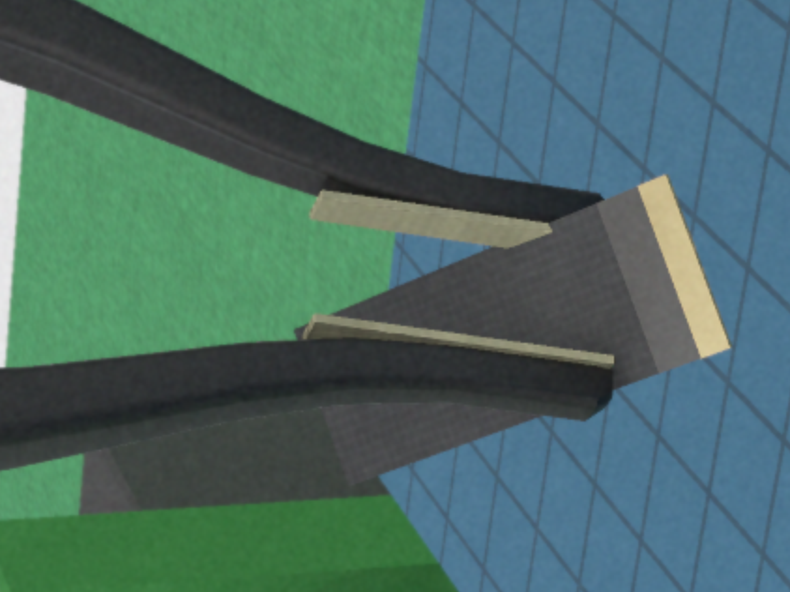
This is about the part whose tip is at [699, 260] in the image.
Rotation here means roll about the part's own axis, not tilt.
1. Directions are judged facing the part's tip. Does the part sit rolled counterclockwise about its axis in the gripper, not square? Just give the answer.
yes
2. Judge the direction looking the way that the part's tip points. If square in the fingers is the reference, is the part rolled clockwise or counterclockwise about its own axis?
clockwise
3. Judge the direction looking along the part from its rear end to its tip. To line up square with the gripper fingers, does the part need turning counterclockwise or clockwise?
counterclockwise
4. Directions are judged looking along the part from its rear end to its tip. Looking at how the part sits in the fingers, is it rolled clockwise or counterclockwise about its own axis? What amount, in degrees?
clockwise, 30 degrees
